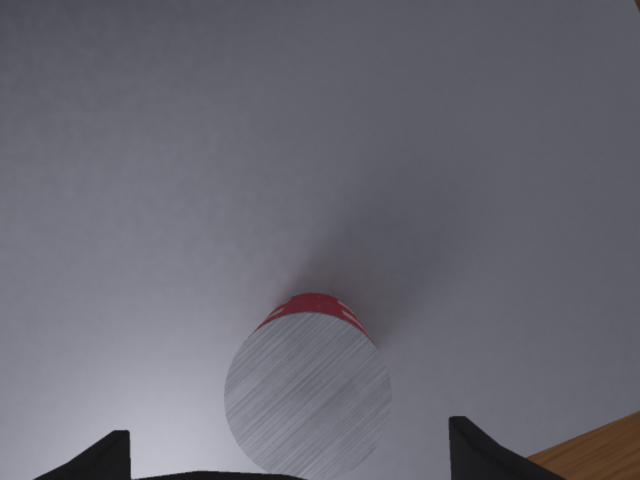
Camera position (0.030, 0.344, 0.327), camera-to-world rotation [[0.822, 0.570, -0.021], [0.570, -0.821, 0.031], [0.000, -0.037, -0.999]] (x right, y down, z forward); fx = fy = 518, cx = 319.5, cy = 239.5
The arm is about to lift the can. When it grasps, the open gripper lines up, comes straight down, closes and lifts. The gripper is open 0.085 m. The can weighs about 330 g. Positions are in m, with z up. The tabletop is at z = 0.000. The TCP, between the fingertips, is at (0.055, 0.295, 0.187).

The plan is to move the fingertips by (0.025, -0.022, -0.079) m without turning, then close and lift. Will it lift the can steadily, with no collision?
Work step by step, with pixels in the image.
Open fingertips: (218, 473) and (422, 464)
Their height above the table: 0.108 m
Way in: clear.
The fingers overlap it by 0.014 m from their tips.
They meet a corner or a slope.
That's too steep for friction to hold.
Answer: No

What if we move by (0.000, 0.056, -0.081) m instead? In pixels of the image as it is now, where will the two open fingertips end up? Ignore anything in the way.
(277, 282) and (476, 274)

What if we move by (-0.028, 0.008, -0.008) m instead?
(77, 378) and (376, 365)
